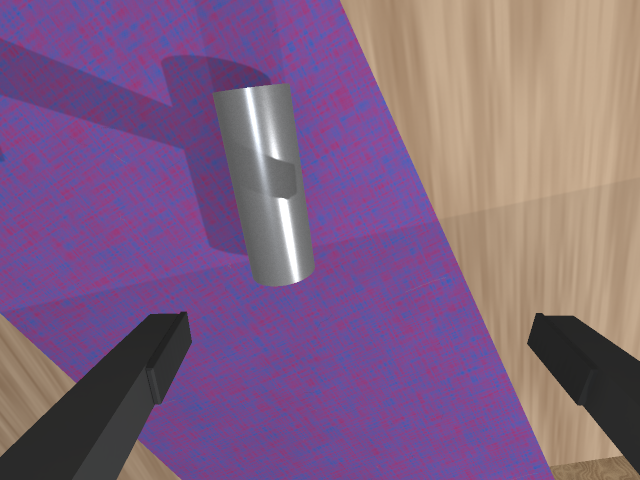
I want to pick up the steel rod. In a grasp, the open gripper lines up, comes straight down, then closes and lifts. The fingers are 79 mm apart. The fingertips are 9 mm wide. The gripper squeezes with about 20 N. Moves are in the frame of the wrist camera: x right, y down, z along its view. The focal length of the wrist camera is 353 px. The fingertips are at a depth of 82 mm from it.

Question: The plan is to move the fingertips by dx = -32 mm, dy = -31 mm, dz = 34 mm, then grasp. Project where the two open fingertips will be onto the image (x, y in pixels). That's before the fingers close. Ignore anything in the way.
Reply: [130, 208] and [370, 209]

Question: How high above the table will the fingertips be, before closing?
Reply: 35 mm

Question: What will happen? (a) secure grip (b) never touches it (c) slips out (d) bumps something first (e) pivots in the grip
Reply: b

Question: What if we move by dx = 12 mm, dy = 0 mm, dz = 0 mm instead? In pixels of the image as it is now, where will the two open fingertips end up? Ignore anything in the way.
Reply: [243, 326] and [582, 327]

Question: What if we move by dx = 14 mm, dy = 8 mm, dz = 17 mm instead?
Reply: [264, 339] and [544, 340]
